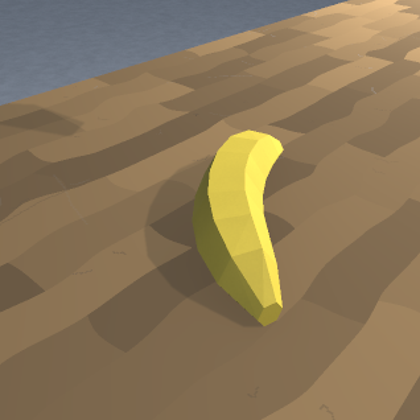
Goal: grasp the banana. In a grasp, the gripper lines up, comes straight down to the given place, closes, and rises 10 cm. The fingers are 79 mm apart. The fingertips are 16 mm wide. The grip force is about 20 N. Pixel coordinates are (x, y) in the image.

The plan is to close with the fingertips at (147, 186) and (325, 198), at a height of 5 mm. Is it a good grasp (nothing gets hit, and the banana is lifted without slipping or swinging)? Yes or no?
Yes
